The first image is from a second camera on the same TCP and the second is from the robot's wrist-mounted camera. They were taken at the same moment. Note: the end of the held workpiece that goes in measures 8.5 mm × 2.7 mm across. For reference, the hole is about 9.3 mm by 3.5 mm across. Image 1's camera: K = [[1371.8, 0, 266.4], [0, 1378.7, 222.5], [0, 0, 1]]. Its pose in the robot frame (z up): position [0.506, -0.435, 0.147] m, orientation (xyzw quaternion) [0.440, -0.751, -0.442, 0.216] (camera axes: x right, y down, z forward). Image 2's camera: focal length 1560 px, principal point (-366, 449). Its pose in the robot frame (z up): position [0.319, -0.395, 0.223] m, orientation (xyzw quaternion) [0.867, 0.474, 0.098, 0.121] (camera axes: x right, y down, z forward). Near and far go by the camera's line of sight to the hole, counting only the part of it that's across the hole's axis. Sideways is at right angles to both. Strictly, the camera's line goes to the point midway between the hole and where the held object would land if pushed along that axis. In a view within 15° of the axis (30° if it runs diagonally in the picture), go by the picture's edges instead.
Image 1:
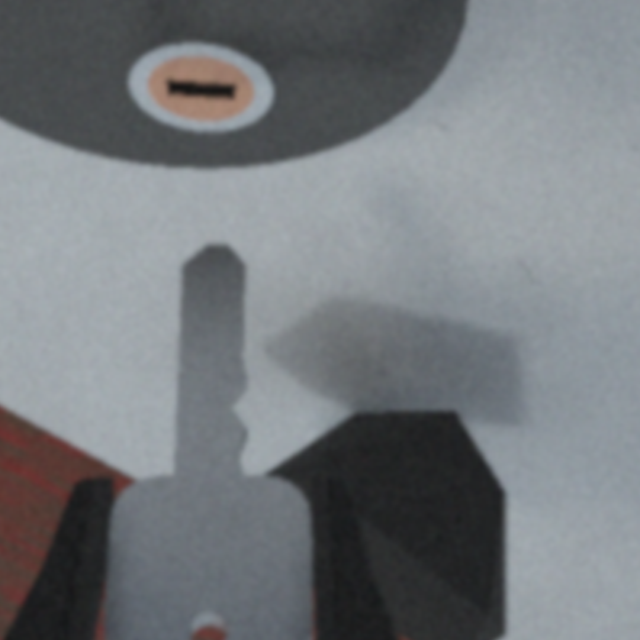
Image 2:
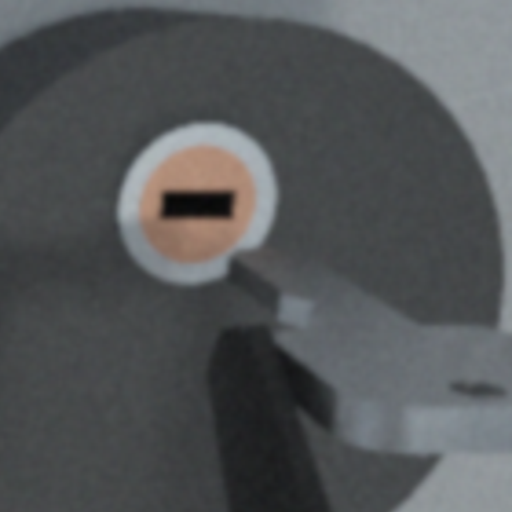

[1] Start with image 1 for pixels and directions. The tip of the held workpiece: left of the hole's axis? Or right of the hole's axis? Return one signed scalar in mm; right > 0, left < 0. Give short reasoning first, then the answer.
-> Tip at (218, 250), hole at (201, 89)
Gap along the axis ≈ 25.8 mm
Pushed straight in, it lands at (234, 82)
Its miss has a component of 32.0 px right
Scale that way ≈ 7.44 px/mm
Offset = 32.0 / 7.44 = 4.3 mm
Answer: 4.3
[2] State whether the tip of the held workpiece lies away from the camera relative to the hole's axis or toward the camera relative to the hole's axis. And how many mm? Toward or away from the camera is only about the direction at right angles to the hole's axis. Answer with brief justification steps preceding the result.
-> Image 1: tip at (218, 250), hole at (201, 89)
Image 2: tip at (250, 260), hole at (197, 204)
Let g be the gap along the axis, d the offset away from image 1's camera, and s the offset to the right in image 1
s ≈ 4.3 mm
In image 1 it looks 19.4 mm out along the axis: 0.81 g + 0.59 d - 0.01 s = 19.4
In image 2 it looks 3.3 mm across the axis (down is positive): -0.96 d + 0.27 s = 3.3
Solving: g = 25.6 mm, d = -2.2 mm
Answer: 2.2 mm toward
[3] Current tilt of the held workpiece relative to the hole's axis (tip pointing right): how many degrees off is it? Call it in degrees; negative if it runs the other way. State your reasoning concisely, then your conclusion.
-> Tip at (218, 250)
30 mm back along its center line: (212, 475)
If it were straight, that would be at (195, 481)
The difference has a component of 15.7 px right
At about 8.9 px/mm, that's 15.7 / 8.9 = 1.8 mm
Its back end leans asin(1.8 / 30) = 3° that way, so its tip points left
Answer: -3
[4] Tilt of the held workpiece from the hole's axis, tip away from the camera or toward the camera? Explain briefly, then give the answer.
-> Tip at (218, 250)
30 mm back along its center line: (212, 475)
If it were straight, that would be at (195, 481)
The difference has a component of 6.2 px toward the camera
At about 3.17 px/mm, that's 6.2 / 3.17 = 2.0 mm
Its back end leans asin(2.0 / 30) = 4° that way, so its tip points away from the camera
Answer: away
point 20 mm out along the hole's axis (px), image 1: (187, 216)
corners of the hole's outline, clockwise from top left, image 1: (166, 79), (235, 84), (235, 99), (167, 94)
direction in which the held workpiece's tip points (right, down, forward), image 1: [0.00, -0.82, 0.57]
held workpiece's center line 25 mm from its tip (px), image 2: (348, 326)
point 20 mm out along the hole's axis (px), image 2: (270, 232)
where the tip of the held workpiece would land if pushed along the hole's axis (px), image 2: (160, 220)
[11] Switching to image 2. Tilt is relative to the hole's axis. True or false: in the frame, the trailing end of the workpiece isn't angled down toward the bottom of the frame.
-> False
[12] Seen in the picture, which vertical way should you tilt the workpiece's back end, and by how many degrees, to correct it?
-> Up, 5°
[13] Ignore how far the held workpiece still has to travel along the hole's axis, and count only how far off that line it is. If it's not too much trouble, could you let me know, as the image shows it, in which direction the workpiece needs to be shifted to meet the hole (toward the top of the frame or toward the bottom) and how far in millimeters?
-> Toward the top of the frame, 3.4 mm
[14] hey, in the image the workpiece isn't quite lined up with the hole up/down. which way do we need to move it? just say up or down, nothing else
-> up
